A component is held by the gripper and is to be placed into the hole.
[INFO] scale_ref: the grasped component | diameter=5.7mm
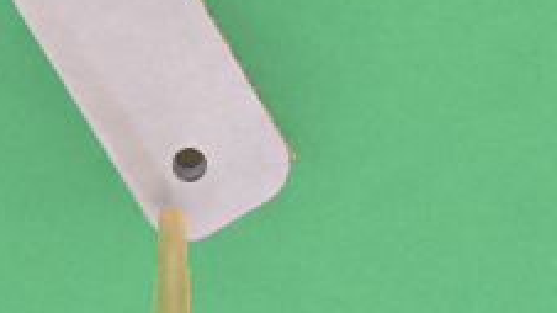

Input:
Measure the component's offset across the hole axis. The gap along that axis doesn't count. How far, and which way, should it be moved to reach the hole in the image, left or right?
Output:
3.8 mm right
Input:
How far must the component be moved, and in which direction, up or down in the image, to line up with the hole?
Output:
10.4 mm up
